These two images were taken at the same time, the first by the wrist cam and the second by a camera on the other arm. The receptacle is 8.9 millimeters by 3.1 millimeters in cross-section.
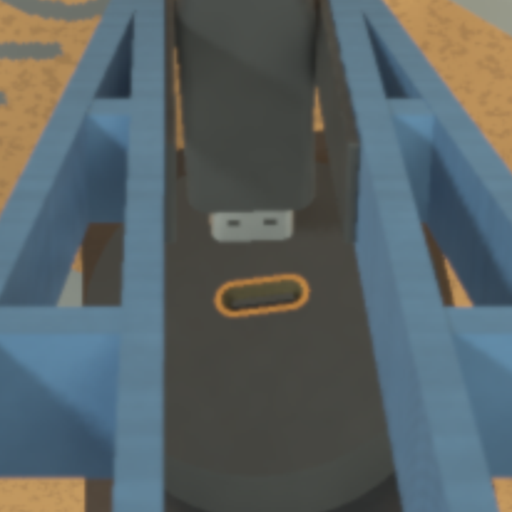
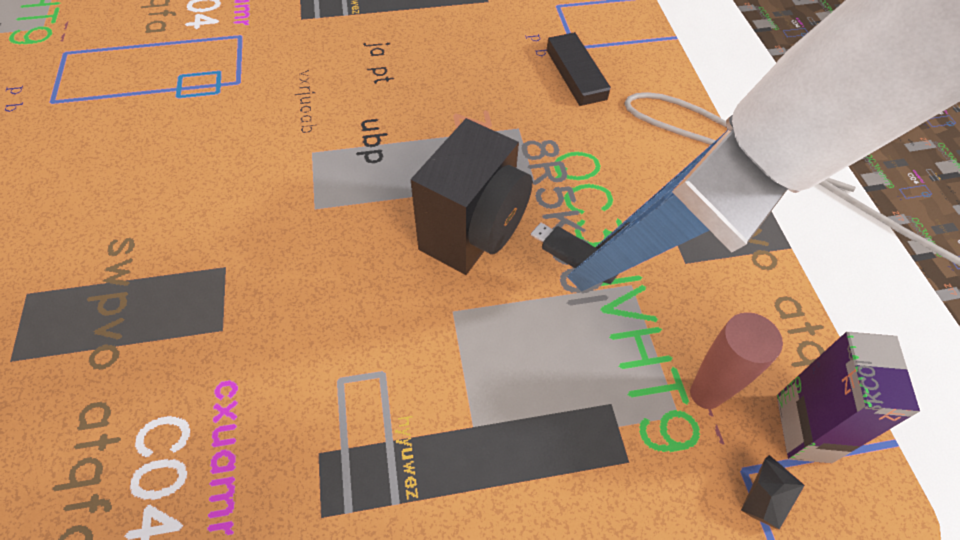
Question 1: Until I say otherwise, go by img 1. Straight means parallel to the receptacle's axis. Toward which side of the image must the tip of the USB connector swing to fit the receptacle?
Right
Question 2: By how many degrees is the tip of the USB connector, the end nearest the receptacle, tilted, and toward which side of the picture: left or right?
5° to the left
